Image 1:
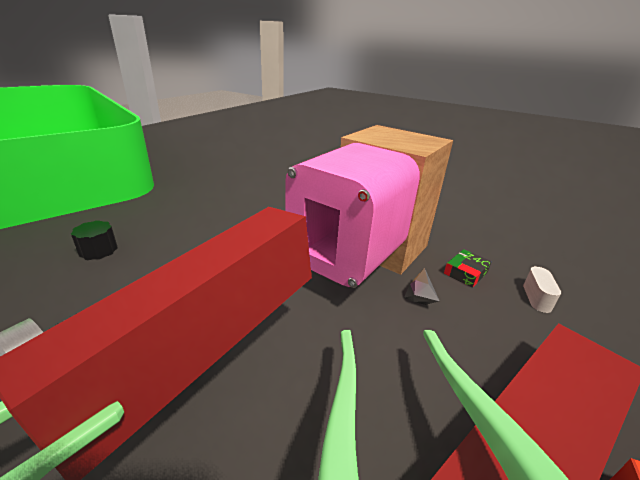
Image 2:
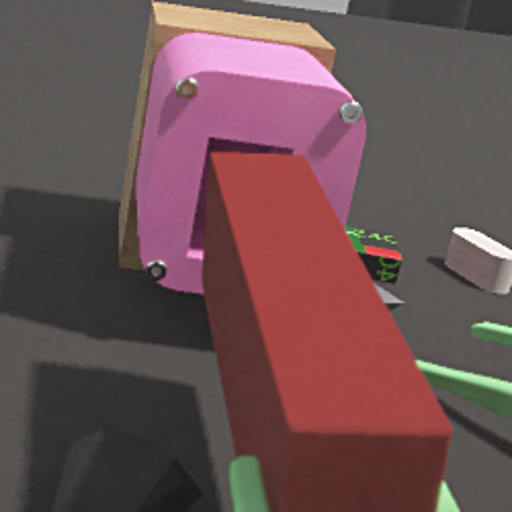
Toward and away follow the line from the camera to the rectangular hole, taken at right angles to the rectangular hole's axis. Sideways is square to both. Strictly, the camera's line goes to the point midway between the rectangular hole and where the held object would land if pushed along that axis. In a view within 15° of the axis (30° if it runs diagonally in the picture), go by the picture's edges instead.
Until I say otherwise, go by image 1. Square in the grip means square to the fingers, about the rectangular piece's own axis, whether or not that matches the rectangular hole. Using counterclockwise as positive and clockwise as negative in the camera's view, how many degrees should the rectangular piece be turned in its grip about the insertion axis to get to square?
+2°
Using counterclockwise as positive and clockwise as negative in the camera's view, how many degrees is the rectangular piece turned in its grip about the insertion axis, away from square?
-2°
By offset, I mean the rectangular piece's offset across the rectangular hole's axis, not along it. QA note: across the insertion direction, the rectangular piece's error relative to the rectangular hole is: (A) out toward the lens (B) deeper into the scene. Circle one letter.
A
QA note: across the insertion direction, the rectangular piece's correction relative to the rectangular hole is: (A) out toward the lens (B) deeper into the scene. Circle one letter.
B
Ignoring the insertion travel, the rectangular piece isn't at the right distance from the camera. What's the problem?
It's too close to the camera.
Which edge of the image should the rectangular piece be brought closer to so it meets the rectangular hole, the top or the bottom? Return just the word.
bottom
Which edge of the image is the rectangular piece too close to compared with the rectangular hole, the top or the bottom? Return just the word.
top
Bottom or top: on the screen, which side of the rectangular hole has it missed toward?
top
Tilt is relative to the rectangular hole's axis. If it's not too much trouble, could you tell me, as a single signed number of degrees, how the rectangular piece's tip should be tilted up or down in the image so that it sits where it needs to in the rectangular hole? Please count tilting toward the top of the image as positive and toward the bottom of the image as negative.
-3°
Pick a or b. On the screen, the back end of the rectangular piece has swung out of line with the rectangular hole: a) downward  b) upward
a
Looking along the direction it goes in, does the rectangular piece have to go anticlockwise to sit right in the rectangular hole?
No
